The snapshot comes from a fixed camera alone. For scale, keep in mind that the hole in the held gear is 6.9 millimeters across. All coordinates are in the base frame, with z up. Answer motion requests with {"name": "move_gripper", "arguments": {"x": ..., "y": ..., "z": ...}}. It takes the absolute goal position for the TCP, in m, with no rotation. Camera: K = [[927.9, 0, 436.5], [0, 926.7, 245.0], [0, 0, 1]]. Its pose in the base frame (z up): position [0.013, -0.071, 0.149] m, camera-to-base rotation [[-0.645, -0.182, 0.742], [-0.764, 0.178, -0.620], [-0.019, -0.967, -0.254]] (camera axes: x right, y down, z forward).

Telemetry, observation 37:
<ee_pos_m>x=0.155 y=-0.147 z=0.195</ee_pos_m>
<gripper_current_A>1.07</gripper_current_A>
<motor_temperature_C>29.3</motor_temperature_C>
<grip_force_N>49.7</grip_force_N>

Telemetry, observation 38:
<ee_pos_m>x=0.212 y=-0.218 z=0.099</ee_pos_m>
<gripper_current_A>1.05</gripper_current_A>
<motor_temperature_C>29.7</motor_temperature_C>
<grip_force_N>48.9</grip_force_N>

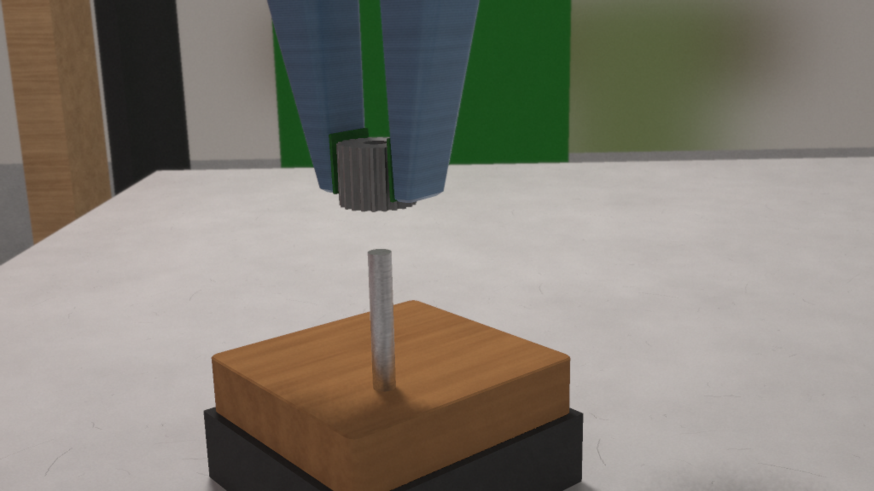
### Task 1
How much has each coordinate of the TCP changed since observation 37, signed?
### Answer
x=0.057 y=-0.071 z=-0.096
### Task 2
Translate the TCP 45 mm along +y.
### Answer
{"name": "move_gripper", "arguments": {"x": 0.212, "y": -0.173, "z": 0.099}}
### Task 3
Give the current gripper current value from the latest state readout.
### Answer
1.05 A
